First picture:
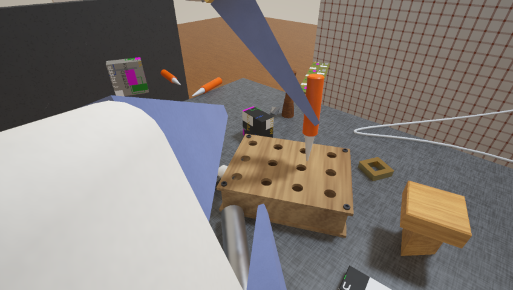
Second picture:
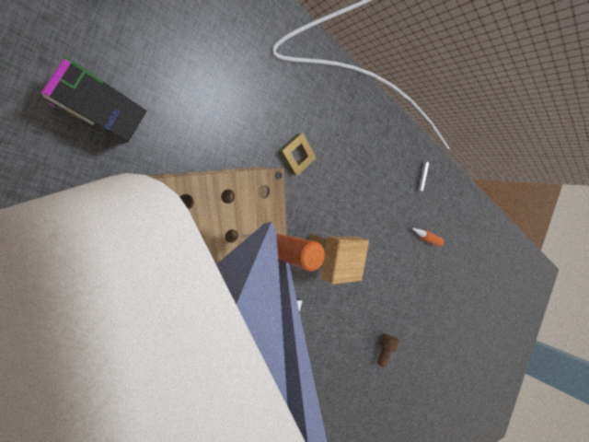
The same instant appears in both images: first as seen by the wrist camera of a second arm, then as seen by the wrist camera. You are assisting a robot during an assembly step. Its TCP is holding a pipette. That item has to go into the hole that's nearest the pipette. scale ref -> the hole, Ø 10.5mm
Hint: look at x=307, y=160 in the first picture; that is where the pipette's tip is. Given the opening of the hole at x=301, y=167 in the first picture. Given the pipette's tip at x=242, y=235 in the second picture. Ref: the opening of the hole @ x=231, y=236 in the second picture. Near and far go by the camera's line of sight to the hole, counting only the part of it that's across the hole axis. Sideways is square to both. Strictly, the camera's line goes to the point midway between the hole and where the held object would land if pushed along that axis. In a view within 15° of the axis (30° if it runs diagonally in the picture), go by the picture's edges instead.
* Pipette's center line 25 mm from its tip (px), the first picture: x=309, y=138
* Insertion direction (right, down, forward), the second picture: [-0.58, -0.18, 0.80]
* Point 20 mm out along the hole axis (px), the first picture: x=303, y=151

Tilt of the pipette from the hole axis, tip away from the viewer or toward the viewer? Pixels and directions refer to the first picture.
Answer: Toward

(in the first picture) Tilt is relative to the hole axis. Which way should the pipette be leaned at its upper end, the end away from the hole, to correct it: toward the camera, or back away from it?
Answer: Toward the camera
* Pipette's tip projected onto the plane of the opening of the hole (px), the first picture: x=306, y=167
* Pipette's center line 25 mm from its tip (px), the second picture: x=258, y=240

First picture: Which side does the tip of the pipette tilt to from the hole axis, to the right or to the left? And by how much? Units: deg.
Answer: 2° right
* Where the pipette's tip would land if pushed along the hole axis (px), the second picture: x=237, y=233
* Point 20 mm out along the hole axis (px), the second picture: x=243, y=242

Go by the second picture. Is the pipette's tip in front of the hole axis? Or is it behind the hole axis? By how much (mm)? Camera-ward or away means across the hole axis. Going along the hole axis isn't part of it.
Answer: 3 mm behind

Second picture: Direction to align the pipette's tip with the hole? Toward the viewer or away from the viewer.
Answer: Toward
